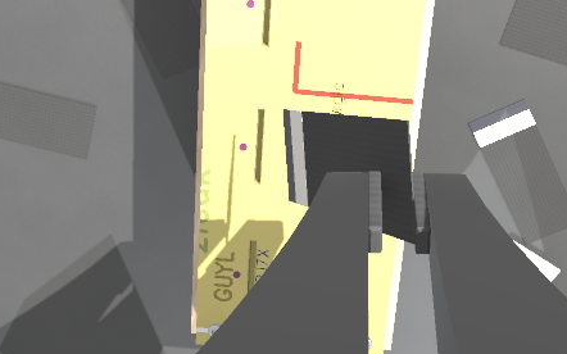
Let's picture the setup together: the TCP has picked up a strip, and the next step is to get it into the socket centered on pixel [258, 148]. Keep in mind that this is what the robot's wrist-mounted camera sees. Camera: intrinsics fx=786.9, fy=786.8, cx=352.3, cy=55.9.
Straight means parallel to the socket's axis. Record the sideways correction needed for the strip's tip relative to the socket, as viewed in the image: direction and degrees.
Right, 23°

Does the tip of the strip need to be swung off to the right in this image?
Yes.

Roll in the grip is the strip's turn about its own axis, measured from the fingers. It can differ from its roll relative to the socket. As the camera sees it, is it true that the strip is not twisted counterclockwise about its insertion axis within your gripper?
No

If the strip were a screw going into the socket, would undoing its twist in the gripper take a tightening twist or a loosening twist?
It would take a tightening twist of 5 degrees.

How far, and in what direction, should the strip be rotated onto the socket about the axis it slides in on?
5 degrees clockwise

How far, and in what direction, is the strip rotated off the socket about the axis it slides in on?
5 degrees counterclockwise

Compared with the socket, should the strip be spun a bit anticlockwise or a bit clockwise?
clockwise

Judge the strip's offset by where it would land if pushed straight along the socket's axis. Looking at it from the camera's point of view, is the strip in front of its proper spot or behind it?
front

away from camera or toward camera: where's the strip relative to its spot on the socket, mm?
toward camera, 13.7 mm

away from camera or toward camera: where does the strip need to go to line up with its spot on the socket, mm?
away from camera, 13.7 mm

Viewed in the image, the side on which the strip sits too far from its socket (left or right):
Right

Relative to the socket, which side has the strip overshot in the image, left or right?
Right

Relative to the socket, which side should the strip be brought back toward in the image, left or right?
Left

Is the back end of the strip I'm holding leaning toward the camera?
Yes.

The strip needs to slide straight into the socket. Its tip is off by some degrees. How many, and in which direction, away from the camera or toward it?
26 degrees, away from the camera.

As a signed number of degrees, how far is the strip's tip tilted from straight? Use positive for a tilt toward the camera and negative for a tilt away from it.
-26°
